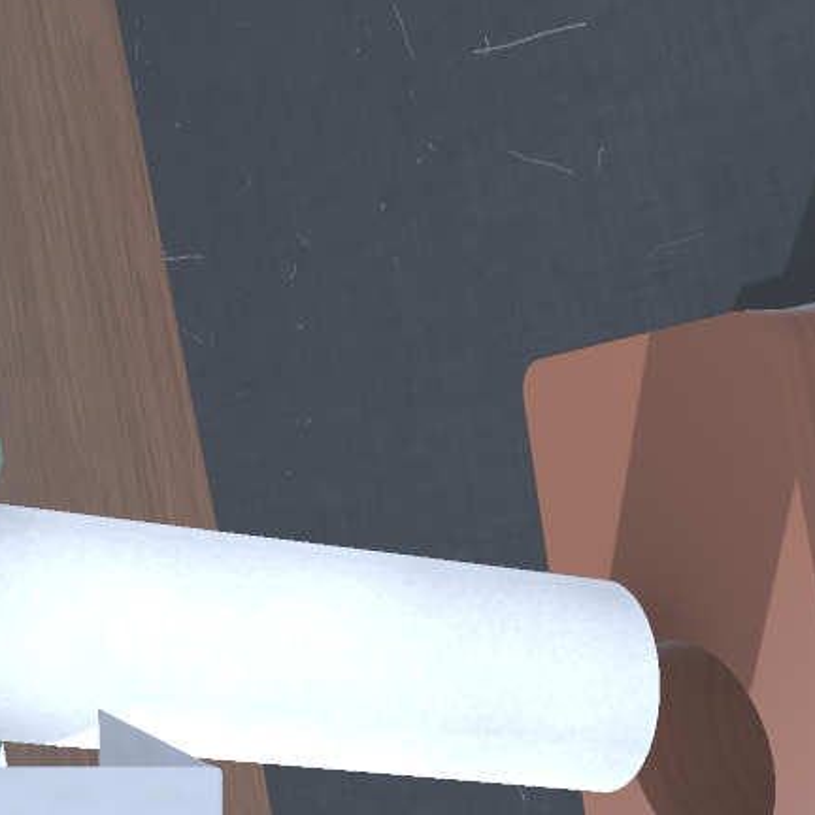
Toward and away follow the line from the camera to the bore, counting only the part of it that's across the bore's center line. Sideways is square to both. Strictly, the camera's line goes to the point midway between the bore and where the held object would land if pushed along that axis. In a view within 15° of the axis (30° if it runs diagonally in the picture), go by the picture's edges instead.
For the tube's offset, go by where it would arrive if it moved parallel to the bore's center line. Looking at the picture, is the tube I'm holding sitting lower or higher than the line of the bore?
higher

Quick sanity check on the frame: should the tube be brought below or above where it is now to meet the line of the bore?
Below

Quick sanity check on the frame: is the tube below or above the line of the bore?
Above

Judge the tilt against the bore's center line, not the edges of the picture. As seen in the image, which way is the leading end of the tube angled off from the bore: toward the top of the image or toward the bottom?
bottom

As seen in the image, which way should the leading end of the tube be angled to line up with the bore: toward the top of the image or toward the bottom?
top

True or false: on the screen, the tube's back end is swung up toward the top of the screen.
True

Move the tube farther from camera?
No

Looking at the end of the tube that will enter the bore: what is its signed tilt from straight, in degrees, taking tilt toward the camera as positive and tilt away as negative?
5°
